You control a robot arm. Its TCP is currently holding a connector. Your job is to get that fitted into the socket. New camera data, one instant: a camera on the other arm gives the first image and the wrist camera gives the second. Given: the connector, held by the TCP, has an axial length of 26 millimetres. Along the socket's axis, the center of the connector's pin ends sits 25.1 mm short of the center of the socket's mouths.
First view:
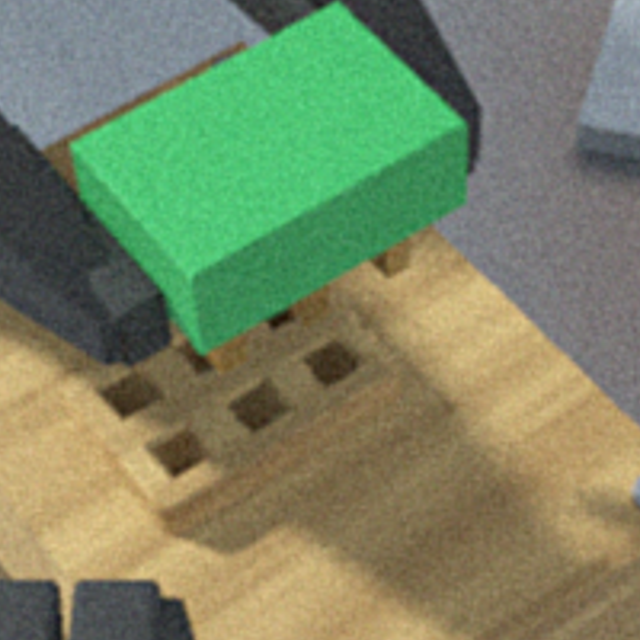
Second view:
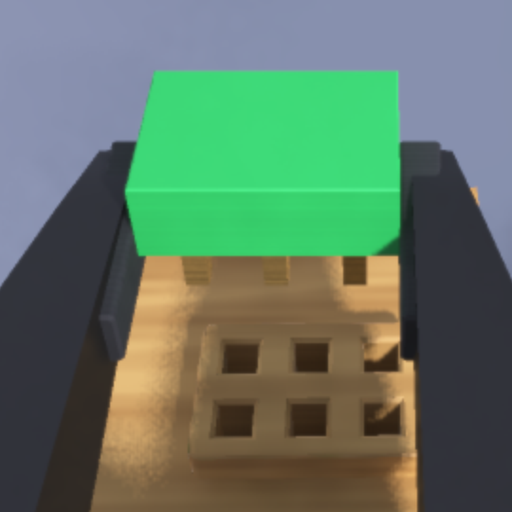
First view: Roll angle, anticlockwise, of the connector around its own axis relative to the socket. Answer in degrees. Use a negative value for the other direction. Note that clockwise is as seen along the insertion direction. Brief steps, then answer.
Across its lower end, its midline runs from (186, 334) to (373, 227)
Matched to the socket, that would run from (187, 334) to (372, 226)
So it's rolled about 1° clockwise
Answer: -1
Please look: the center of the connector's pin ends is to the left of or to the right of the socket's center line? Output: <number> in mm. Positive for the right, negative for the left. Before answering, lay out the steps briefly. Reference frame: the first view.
Lower end at (281, 279), socket at (230, 375)
Gap along the axis ≈ 25.1 mm
Pushed straight in, it lands at (293, 402)
Its miss has a component of 59.3 px to the right
Scale that way ≈ 7.62 px/mm
Offset = 59.3 / 7.62 = 7.8 mm
Answer: 7.8
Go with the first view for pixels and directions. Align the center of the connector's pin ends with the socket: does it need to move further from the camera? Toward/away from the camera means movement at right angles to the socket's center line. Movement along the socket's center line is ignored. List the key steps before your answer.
The first view: lower end at (281, 279), socket at (230, 375)
The second view: lower end at (280, 246), socket at (309, 385)
Let g be the gap along the axis, d the offset away from the first view's camera, and s the offset to the right in the first view
s ≈ 7.8 mm
In the first view it looks 10.7 mm out along the axis: 0.61 g + 0.79 d - 0.02 s = 10.7
In the second view it looks 21.6 mm out along the axis: 0.56 g - 0.68 d + 0.48 s = 21.6
Solving: g = 25.1 mm, d = -5.6 mm
Answer: yes
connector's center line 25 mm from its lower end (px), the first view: (268, 137)
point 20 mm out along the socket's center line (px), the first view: (217, 278)
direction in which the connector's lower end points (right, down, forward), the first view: [0.06, 0.58, 0.81]
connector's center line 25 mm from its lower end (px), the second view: (269, 130)
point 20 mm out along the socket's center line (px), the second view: (304, 310)
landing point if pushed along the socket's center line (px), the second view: (288, 342)
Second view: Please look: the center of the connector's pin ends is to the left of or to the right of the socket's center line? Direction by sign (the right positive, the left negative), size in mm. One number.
-3.0
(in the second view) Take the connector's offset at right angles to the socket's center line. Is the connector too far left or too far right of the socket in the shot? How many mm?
Left, 3.0 mm
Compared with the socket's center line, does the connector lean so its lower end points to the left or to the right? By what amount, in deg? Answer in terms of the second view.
0 deg
